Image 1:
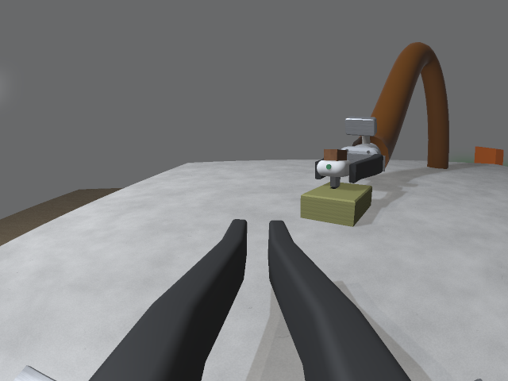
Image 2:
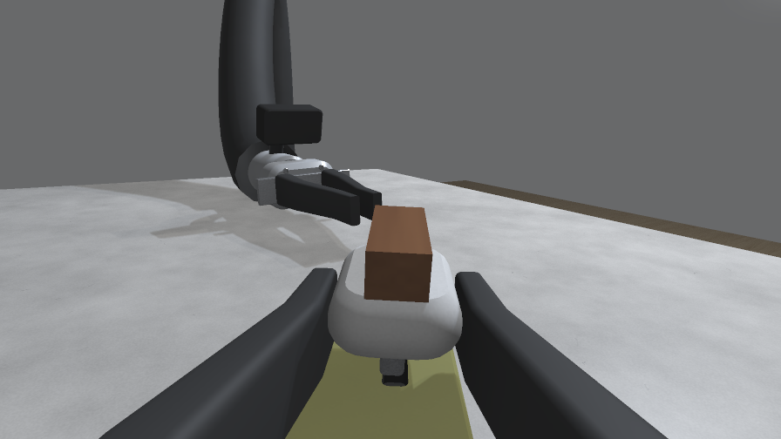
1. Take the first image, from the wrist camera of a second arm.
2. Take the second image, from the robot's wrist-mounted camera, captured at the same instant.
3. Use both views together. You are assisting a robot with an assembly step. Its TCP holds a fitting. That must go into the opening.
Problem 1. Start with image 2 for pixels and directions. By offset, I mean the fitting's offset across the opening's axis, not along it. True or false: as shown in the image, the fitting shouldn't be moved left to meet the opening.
True
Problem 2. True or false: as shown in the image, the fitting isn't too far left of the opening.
False
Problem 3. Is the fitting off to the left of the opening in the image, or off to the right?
It's off to the left.
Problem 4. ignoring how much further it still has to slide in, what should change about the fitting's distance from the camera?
make it closer
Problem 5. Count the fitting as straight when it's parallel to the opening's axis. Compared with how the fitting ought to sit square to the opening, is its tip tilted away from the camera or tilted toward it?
Away from the camera
